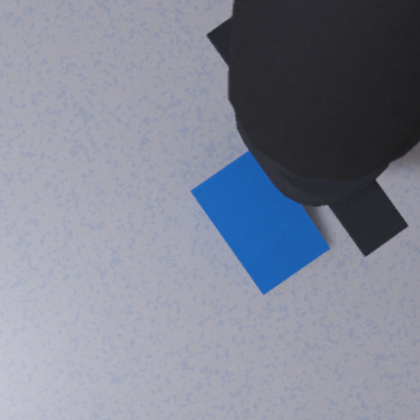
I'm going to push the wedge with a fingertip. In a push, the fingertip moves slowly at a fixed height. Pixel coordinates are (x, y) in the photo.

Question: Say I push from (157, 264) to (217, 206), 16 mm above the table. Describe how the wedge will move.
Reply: It slides, and turns clockwise by about 5° (seen from above).
